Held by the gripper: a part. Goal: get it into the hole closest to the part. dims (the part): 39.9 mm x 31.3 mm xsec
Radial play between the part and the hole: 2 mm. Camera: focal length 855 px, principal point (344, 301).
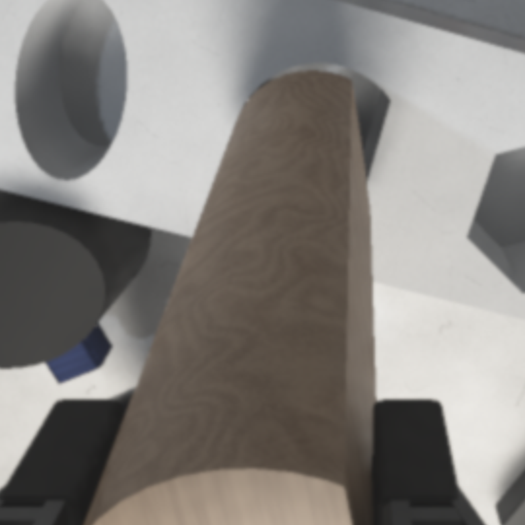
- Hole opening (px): (319, 154)
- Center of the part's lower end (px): (314, 153)
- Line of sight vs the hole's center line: 15°
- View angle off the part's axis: 21°

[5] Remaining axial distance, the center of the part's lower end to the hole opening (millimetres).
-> Can't tell exactly from nearly end-on: roughly 0 to 18 mm. A look from the side would help.
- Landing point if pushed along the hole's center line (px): (315, 145)

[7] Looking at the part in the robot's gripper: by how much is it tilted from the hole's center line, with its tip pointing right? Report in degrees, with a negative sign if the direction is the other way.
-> 1

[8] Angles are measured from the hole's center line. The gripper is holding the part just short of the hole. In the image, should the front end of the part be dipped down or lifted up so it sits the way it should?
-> down

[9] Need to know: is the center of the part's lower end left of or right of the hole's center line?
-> Left

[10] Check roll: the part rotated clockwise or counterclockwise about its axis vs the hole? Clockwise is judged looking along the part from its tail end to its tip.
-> Counterclockwise

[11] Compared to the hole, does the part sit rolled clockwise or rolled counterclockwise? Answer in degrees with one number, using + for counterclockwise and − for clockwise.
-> 23

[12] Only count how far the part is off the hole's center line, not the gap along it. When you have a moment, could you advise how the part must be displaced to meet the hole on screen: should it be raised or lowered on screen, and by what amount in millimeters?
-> Lowered, 2.1 mm
